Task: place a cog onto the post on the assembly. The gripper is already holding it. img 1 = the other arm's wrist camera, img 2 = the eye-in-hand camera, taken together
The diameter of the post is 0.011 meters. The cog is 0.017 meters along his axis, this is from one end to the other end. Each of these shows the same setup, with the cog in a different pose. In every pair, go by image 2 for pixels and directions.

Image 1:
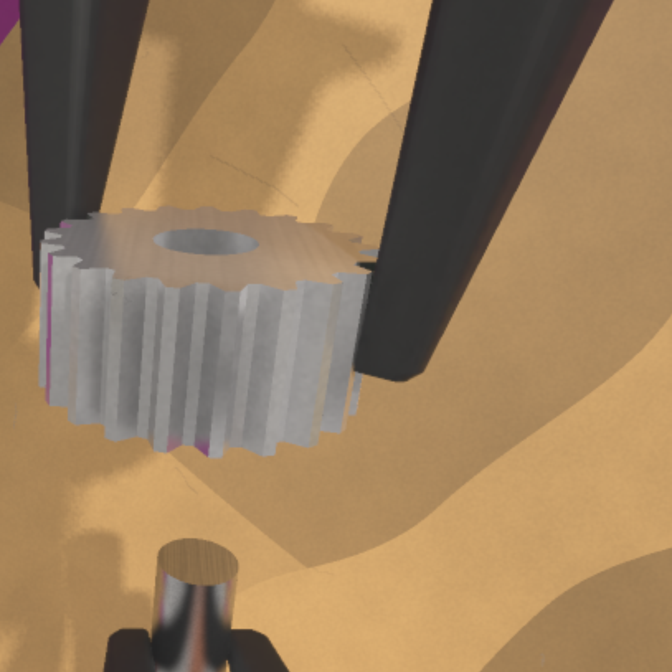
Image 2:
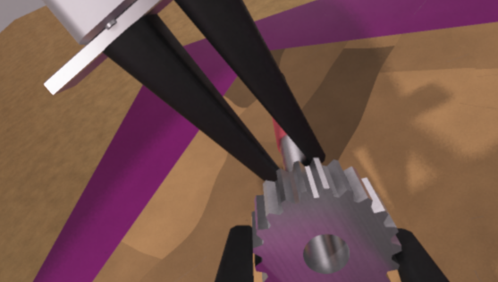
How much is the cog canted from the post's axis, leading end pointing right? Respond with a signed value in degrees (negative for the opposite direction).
0

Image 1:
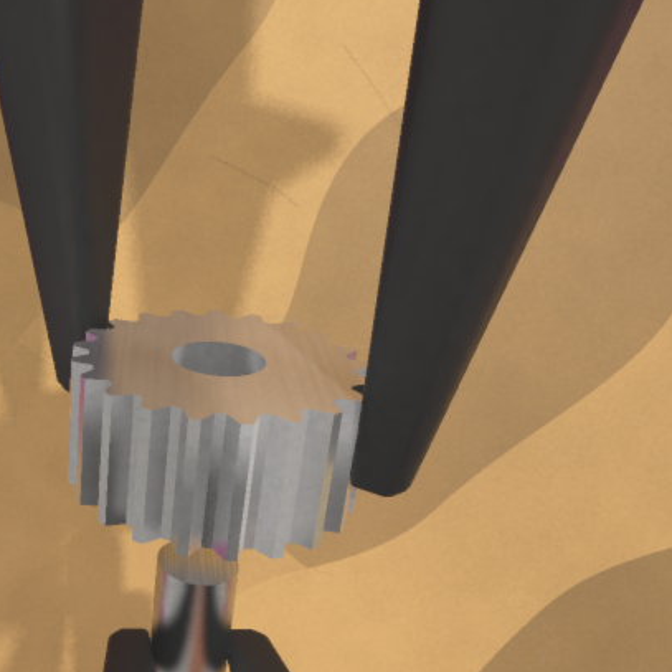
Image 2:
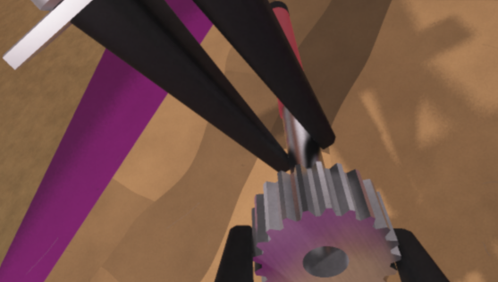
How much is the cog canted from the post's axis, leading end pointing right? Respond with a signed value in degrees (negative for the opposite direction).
0
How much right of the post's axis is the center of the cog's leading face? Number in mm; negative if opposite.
0.0
